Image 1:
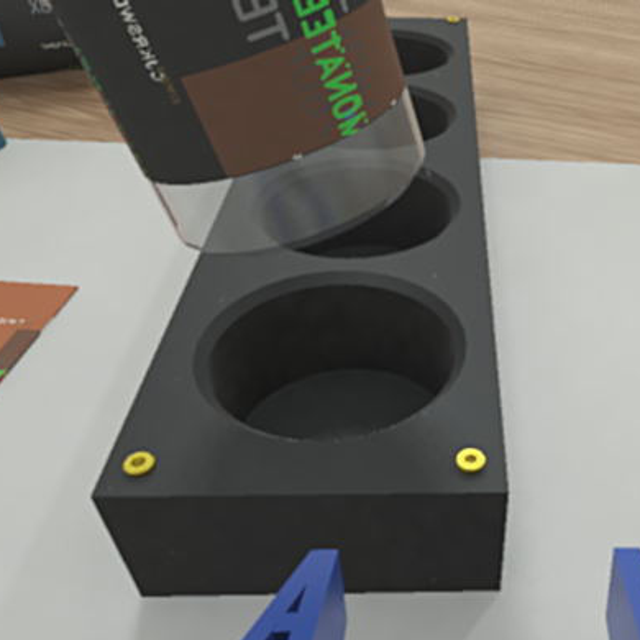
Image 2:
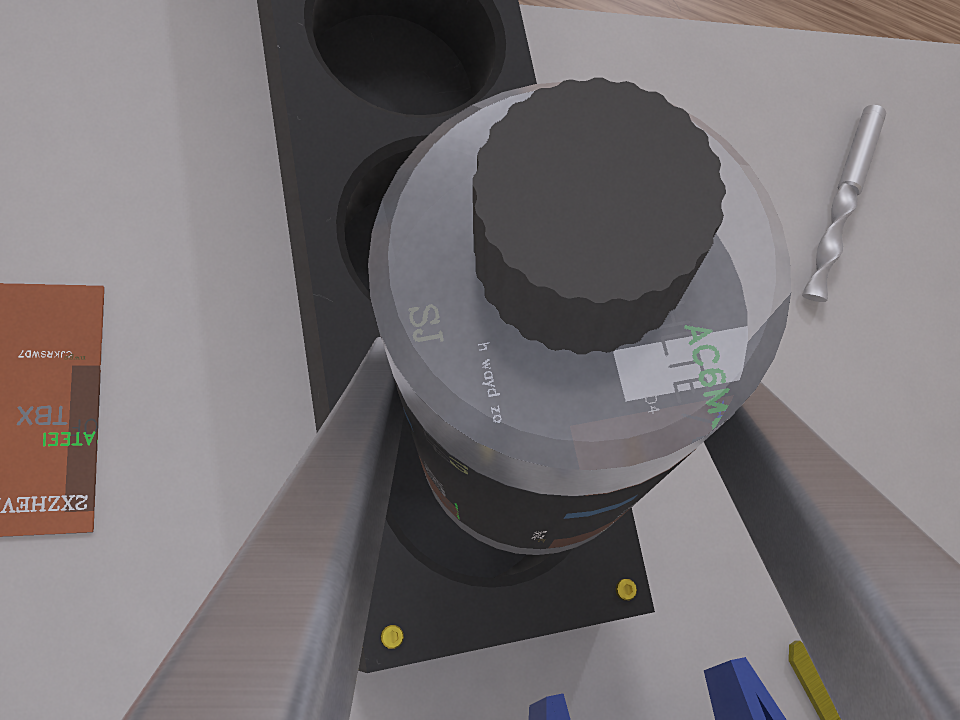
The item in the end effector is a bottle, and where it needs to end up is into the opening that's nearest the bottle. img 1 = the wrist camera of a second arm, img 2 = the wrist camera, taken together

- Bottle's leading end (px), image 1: [305, 196]
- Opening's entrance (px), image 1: [332, 344]
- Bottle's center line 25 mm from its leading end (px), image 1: [233, 21]
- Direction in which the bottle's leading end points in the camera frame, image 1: [0.24, 0.75, 0.62]
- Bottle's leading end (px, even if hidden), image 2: [532, 443]
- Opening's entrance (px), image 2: [489, 466]
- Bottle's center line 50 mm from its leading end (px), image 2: [555, 351]
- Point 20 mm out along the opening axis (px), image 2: [519, 447]
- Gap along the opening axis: 29.3 mm
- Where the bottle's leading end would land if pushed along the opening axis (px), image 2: [486, 471]
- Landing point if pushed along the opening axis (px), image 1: [327, 347]
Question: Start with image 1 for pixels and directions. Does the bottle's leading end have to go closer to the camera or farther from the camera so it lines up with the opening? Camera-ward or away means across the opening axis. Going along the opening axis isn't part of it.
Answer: Farther
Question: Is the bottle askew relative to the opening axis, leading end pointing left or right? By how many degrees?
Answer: Right, 14 degrees
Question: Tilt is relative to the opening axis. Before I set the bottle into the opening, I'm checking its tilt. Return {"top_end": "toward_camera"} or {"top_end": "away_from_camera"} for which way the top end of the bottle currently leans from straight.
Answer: {"top_end": "away_from_camera"}
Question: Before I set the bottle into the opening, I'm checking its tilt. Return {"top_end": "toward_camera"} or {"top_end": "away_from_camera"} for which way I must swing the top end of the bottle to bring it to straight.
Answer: {"top_end": "toward_camera"}
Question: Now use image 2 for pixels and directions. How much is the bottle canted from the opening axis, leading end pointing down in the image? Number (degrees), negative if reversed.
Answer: +1
